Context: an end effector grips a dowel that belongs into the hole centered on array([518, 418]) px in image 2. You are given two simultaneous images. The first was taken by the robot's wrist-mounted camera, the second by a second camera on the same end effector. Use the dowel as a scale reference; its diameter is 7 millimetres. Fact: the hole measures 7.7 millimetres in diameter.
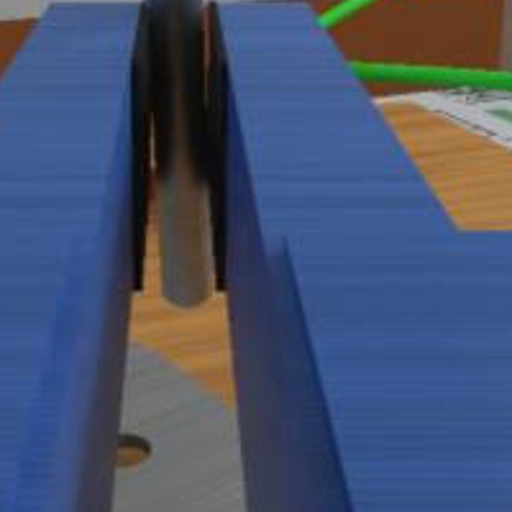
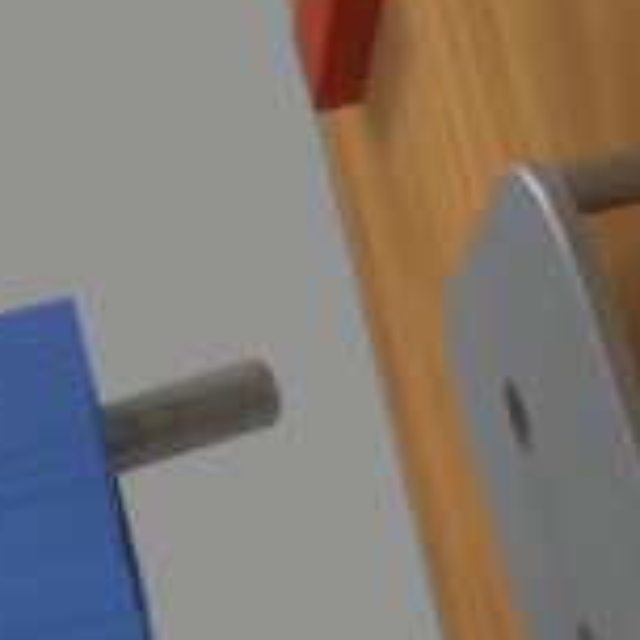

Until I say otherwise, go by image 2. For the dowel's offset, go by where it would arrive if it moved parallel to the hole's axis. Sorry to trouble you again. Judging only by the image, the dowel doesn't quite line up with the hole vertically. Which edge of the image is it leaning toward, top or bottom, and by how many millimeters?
Top, 8 mm
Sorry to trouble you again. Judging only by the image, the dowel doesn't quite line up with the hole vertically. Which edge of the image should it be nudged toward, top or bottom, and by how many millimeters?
Bottom, 8 mm
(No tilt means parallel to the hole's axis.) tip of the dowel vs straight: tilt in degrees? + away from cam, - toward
+5°
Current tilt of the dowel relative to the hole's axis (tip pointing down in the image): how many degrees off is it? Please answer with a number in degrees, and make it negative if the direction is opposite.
-5
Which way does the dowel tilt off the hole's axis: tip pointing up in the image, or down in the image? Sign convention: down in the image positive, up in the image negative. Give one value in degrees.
-5
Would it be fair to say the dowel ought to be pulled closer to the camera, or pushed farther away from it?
pushed
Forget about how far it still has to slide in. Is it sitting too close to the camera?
Yes
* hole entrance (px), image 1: (124, 449)
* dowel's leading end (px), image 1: (187, 297)
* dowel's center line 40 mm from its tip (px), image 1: (174, 13)
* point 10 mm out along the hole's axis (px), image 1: (123, 384)
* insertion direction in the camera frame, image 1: [0.00, 0.97, 0.23]
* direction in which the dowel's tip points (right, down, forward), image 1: [0.04, 0.94, 0.34]
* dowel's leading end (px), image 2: (273, 388)
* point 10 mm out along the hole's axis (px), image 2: (417, 441)
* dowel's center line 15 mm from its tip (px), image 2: (127, 434)
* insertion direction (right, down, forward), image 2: [0.97, -0.23, -0.08]
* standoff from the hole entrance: 23 mm
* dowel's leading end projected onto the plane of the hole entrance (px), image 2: (503, 335)
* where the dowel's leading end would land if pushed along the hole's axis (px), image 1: (187, 447)
